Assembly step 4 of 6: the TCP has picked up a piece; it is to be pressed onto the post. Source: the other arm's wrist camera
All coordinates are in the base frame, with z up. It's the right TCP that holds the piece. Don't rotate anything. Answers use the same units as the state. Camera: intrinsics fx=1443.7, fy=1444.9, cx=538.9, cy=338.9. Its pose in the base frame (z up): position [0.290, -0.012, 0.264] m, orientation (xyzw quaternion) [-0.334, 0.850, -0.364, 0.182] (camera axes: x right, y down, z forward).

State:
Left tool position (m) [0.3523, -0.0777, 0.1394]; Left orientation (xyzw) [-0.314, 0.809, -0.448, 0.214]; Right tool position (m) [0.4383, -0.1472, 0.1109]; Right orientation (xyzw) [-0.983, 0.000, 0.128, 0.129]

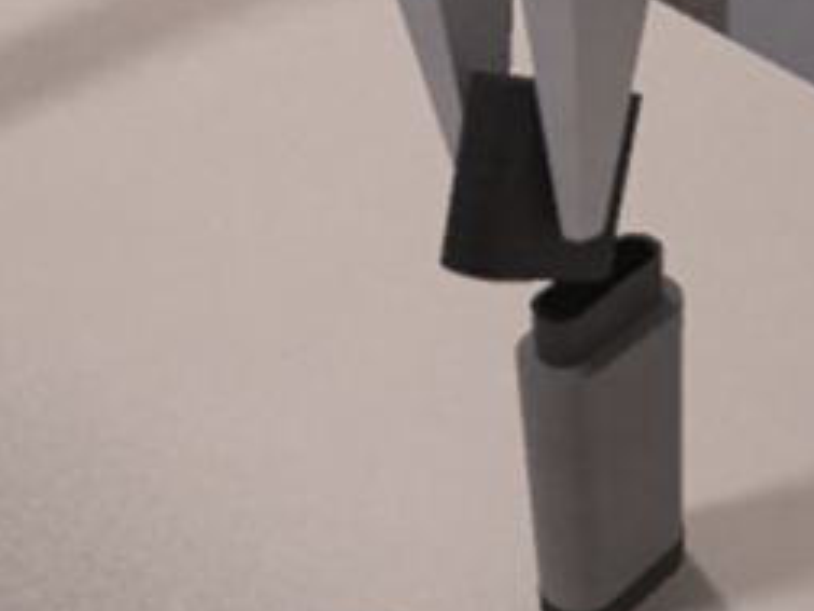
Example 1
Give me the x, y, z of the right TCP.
[0.4383, -0.1472, 0.1109]
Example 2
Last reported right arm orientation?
[-0.983, 0.000, 0.128, 0.129]
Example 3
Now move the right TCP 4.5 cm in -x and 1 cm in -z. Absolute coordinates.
[0.3933, -0.1472, 0.1009]
